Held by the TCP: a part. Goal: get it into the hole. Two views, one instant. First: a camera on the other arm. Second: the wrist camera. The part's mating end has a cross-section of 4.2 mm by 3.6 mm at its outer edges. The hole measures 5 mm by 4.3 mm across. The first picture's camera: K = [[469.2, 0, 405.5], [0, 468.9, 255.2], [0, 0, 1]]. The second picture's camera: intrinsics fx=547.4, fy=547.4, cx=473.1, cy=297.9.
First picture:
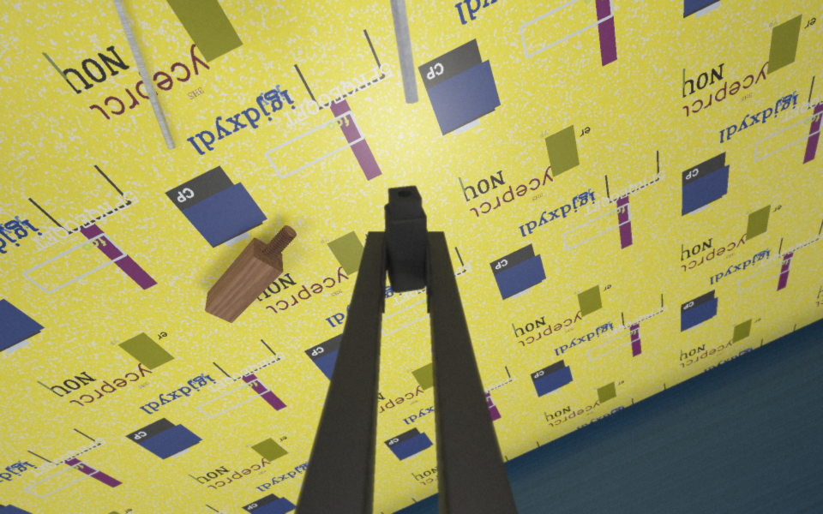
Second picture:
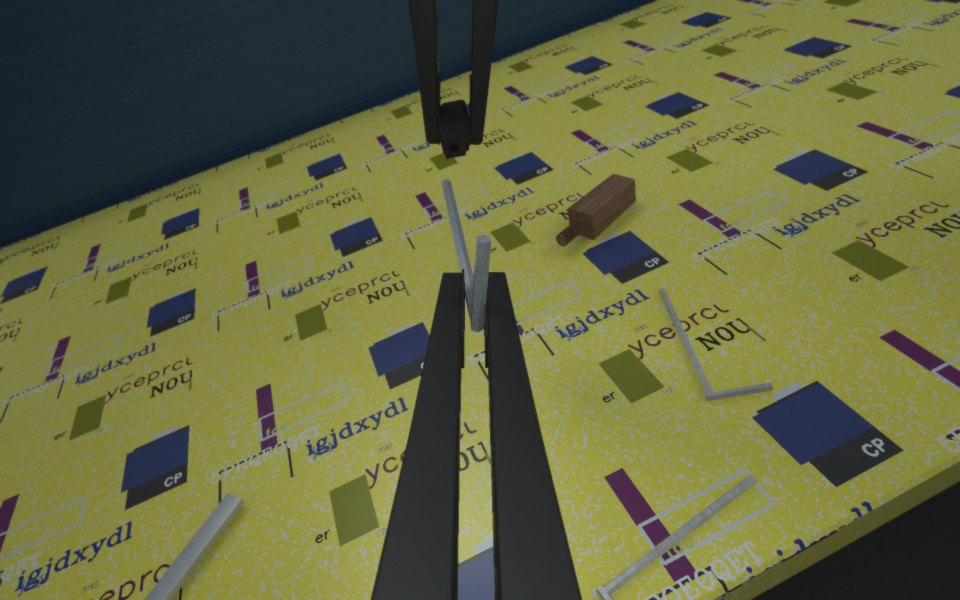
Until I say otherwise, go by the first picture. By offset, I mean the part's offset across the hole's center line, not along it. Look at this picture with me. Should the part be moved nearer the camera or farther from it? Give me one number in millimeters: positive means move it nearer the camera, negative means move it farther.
+1.6 mm
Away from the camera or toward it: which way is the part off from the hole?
away
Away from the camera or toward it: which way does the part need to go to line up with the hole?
toward
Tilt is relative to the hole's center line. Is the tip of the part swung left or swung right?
It's swung right.
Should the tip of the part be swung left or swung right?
It should be swung left.
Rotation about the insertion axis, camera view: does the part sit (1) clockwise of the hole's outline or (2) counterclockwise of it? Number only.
1
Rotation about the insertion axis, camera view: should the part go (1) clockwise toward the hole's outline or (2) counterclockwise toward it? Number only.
2
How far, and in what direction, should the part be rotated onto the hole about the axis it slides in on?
14 degrees counterclockwise
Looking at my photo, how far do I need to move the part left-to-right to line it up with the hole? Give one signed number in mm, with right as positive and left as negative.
-2.6 mm
